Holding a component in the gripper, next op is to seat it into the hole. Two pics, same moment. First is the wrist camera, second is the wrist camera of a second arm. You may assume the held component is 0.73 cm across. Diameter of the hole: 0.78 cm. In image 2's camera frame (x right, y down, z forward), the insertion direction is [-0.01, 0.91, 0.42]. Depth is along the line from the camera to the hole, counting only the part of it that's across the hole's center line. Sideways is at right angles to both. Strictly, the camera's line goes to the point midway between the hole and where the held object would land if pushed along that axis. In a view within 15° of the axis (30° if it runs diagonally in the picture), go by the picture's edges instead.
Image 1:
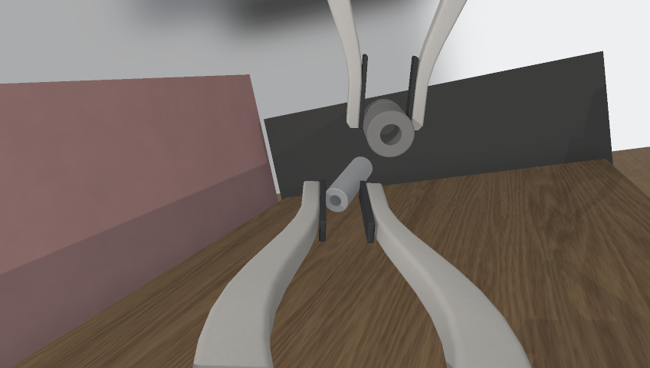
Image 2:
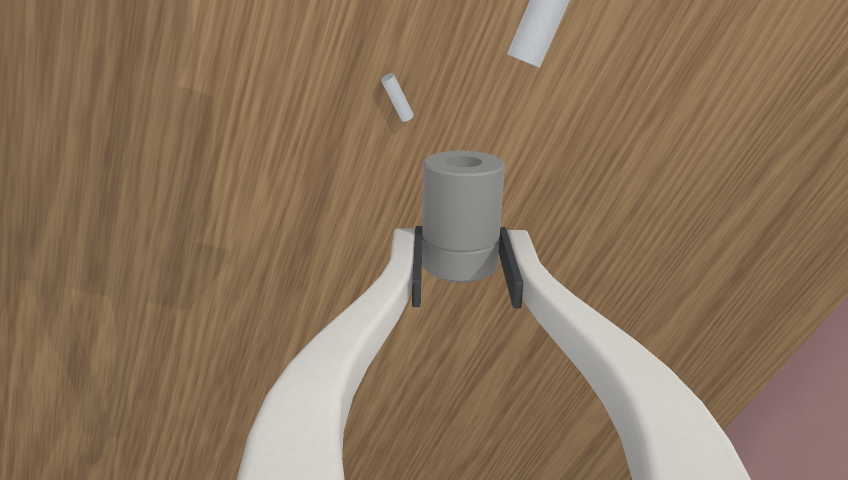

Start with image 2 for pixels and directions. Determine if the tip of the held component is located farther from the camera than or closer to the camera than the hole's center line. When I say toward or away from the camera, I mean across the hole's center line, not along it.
Farther

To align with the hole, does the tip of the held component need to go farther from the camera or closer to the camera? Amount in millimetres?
Closer, 7.5 mm

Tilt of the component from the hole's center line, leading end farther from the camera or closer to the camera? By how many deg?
Closer, 8°
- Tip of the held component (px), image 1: (361, 167)
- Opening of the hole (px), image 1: (390, 134)
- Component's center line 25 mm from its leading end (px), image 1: (335, 200)
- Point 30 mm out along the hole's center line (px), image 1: (405, 159)
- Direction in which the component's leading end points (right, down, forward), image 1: [0.36, -0.40, 0.84]
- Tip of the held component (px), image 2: (523, 61)
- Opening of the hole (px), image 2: (463, 161)
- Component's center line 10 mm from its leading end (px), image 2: (544, 12)
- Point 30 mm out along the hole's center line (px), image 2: (470, 9)
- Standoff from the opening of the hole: 19.8 mm
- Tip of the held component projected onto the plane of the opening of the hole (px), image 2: (515, 153)
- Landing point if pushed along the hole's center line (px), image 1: (357, 150)
